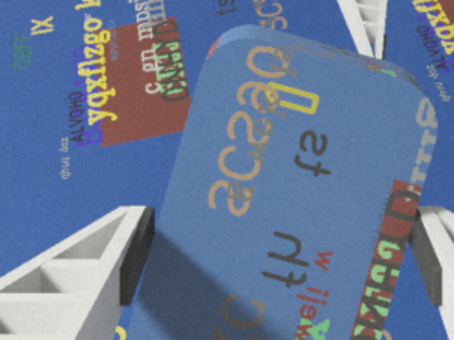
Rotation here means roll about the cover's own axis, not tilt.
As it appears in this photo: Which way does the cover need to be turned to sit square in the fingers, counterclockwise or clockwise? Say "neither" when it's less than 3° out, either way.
Counterclockwise

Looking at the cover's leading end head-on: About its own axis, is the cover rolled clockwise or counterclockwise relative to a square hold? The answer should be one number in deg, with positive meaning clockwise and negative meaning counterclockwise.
-16

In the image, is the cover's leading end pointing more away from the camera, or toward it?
Away

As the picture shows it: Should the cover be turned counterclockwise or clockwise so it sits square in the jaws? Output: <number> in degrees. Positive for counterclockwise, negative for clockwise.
+16
